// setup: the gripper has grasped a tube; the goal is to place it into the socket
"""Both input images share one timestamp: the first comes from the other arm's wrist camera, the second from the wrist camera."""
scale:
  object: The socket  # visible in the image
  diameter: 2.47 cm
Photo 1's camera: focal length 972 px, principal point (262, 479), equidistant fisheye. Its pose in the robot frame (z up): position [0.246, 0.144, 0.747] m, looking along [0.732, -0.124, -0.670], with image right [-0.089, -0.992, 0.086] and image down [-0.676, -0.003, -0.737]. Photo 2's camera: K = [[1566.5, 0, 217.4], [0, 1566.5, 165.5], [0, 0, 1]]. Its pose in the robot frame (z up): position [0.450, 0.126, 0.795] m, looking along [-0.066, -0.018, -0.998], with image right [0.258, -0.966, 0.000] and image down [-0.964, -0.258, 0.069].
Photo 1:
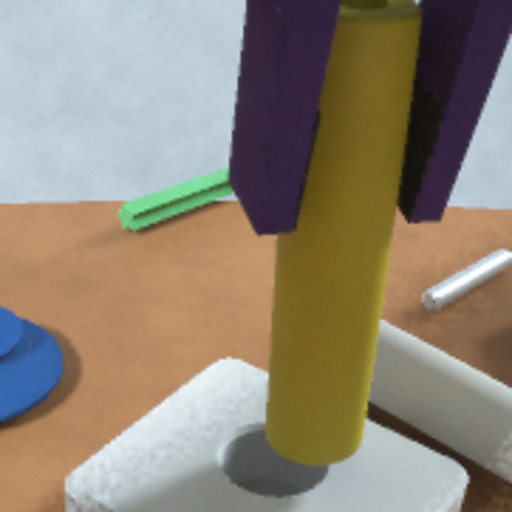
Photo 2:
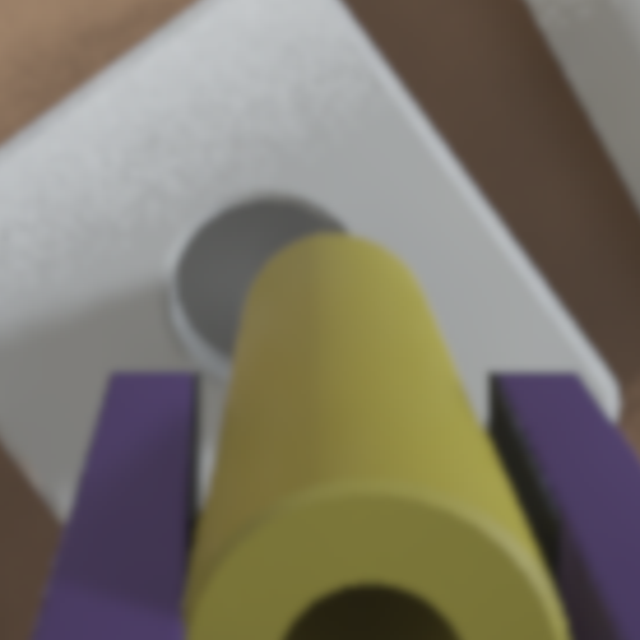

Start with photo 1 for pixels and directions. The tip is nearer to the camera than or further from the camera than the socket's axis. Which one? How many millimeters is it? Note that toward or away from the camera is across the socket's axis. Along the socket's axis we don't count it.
further, 1.6 mm
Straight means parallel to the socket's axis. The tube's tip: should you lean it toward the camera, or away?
toward
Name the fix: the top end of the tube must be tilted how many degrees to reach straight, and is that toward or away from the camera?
2.8 degrees away from the camera
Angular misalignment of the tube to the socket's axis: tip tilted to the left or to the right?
right
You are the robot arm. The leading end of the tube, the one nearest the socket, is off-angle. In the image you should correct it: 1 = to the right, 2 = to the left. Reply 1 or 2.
2
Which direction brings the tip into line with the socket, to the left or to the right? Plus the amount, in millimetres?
left, 8.8 mm
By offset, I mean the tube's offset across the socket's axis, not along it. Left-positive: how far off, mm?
-8.8 mm
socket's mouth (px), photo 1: (273, 458)
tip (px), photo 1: (314, 431)
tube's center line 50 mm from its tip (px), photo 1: (332, 250)
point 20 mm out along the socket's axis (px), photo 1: (281, 392)
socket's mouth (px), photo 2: (265, 295)
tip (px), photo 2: (336, 326)
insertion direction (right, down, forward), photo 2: [0.00, -0.07, 1.00]
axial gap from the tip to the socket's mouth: 8.8 mm
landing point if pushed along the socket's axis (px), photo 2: (331, 314)
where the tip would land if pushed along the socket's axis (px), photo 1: (309, 459)
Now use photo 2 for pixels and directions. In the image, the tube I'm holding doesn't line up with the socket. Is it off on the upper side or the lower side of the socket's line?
lower
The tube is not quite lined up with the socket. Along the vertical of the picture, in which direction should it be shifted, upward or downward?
Upward
